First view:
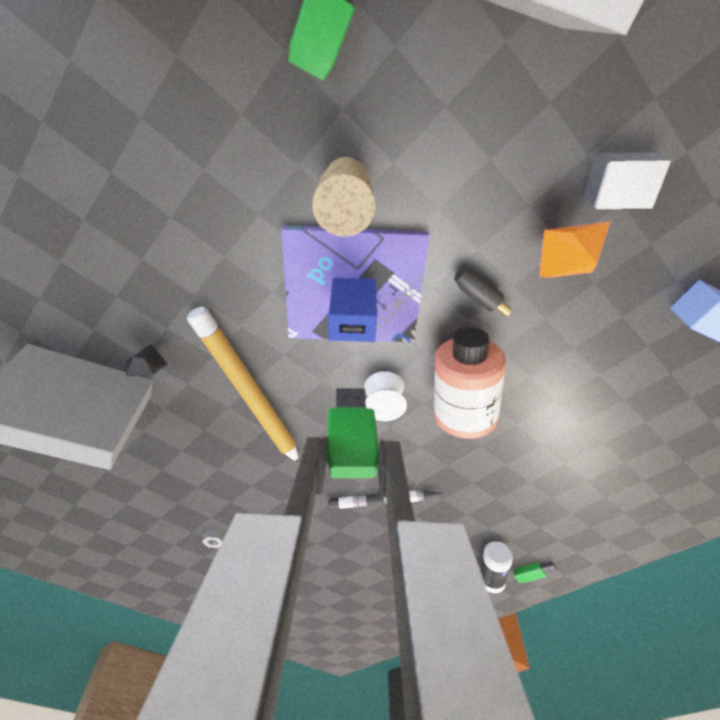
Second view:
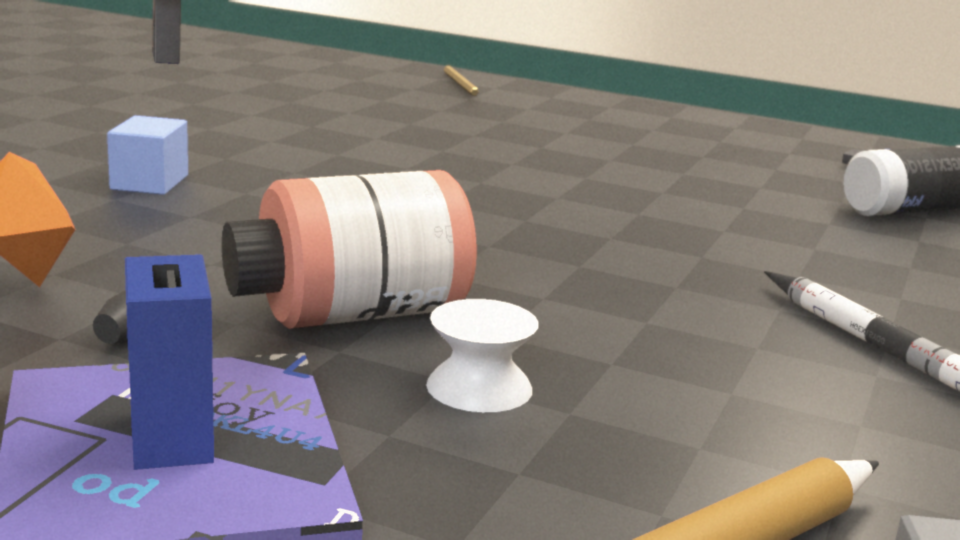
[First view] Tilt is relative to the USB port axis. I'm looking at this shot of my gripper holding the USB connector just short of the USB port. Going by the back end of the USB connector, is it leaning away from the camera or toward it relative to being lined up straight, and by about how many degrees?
Away from the camera, 3°
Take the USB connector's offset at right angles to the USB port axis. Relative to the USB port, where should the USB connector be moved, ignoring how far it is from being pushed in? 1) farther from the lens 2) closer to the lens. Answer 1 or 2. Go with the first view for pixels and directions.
2
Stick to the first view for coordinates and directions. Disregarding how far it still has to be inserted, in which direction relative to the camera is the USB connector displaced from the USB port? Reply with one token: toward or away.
away
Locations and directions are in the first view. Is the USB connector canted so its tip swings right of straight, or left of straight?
Left
